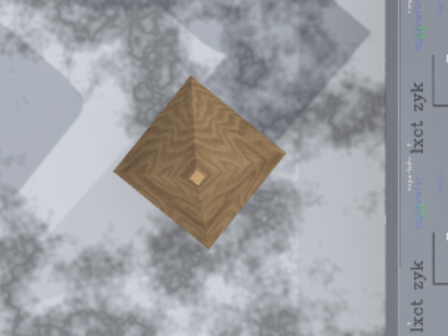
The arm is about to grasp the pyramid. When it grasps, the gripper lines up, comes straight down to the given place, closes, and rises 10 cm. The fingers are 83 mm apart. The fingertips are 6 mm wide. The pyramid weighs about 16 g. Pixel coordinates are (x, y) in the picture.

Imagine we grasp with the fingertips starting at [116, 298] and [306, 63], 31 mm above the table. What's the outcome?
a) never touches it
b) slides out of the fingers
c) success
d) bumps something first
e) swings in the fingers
c
